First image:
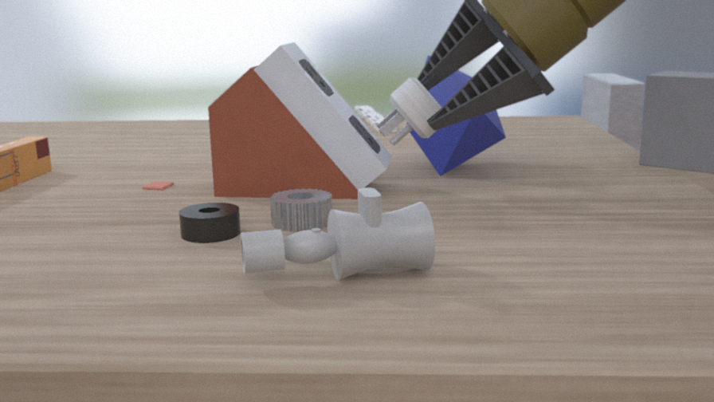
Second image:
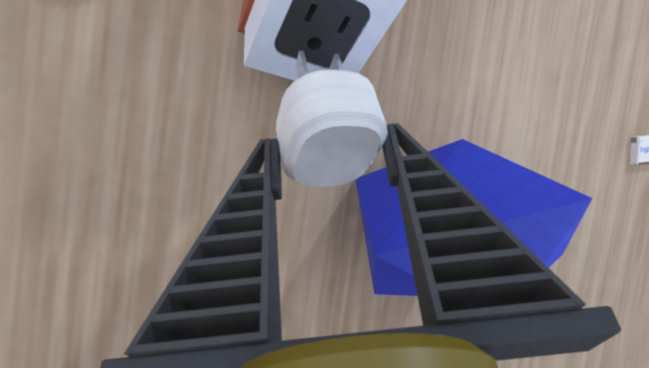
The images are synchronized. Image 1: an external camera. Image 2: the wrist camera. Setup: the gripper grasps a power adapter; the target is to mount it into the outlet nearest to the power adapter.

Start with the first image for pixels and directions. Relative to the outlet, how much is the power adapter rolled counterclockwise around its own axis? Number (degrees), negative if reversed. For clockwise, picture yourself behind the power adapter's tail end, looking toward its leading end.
10
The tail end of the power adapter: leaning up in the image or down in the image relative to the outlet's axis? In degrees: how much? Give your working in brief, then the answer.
Leading end at [385, 136]
30 mm back along its center line: [420, 106]
If it were straight, that would be at [420, 107]
The difference has a component of 1.0 px up in the image
At about 1.54 px/mm, that's 1.0 / 1.54 = 0.6 mm
Its tail end leans asin(0.6 / 30) = 1° that way, so its leading end points down in the image
Final answer: up, 1°
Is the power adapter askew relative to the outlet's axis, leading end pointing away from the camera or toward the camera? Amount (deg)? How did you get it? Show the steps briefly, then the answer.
If it were straight, the power adapter would be seen about 80° from end-on
It's seen about 86° from end-on
Its tail end leans 86 - 80 = 6° away from the camera, so its leading end points toward the camera
Final answer: toward, 6°
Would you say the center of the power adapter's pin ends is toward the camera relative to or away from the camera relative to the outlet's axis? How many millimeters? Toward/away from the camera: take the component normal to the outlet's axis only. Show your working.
The first image: leading end at [385, 136], outlet at [365, 134]
The second image: leading end at [313, 69], outlet at [321, 30]
Let g be the gap along the axis, d the offset away from the first image's camera, and s the offset downward in the first image
s ≈ 10.1 mm
In the first image it looks 9.2 mm out along the axis: 0.98 g + 0.2 d = 9.2
In the second image it looks -4.6 mm across the axis (right is positive): 0.82 d - 0.57 s = -4.6
Solving: g = 9.1 mm, d = 1.4 mm
Final answer: away, 1.4 mm
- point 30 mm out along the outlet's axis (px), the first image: [399, 104]
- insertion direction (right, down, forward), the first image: [-0.75, 0.61, 0.26]
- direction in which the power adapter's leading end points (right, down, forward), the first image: [-0.75, 0.65, 0.15]
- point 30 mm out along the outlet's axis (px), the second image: [328, 90]
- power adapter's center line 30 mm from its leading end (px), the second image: [329, 134]
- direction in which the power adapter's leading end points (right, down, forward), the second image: [-0.19, -0.83, 0.53]
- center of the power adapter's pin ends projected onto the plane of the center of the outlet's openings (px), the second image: [311, 53]
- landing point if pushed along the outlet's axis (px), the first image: [375, 145]
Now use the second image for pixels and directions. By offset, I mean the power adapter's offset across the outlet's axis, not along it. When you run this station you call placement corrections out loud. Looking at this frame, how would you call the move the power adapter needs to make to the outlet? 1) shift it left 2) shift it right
2
